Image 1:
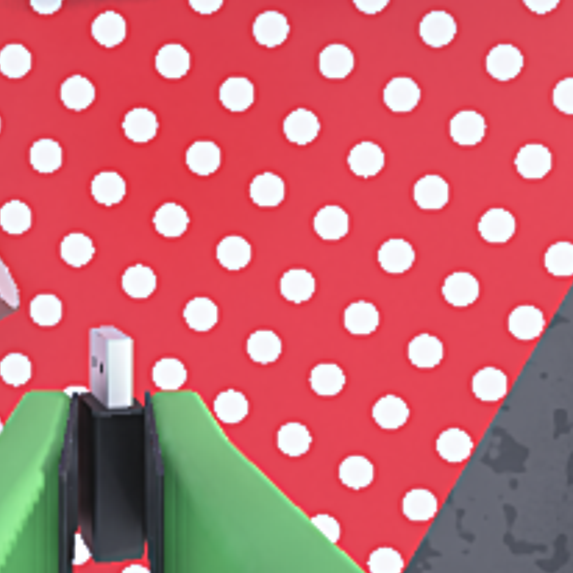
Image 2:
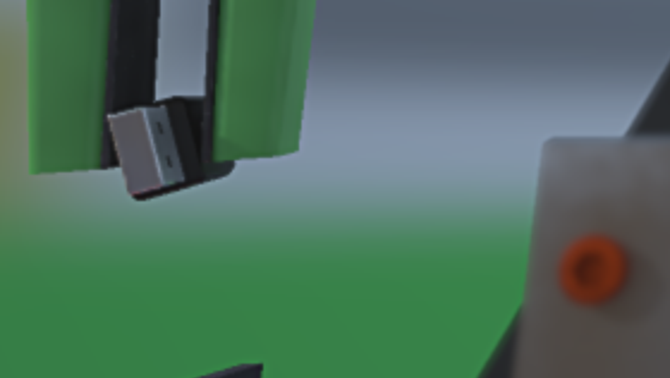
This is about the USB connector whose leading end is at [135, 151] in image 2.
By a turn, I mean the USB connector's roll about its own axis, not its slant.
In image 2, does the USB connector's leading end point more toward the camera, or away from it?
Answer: Toward
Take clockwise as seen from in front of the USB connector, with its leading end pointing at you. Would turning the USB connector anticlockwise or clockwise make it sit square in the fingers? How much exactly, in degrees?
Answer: 14.9° clockwise
